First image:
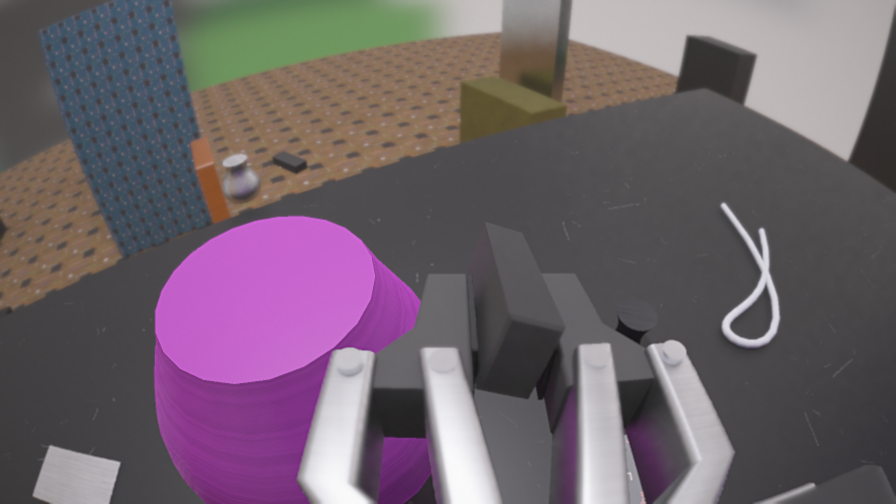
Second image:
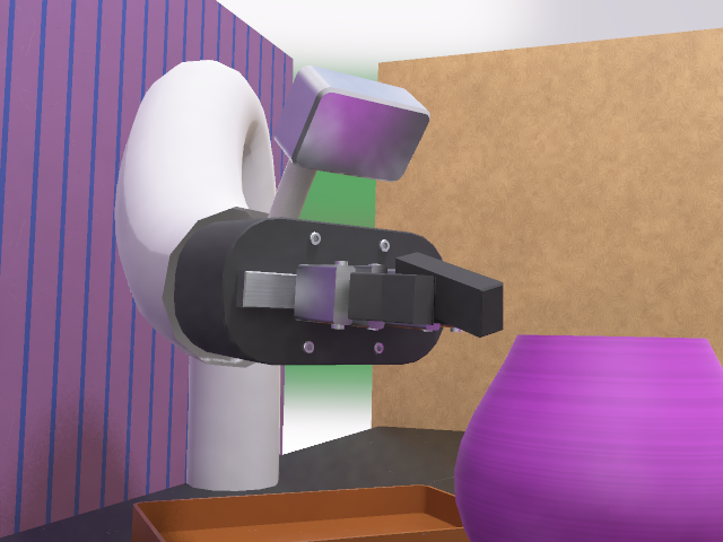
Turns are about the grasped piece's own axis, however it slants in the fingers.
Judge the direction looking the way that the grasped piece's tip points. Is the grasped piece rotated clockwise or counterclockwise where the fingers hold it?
Clockwise
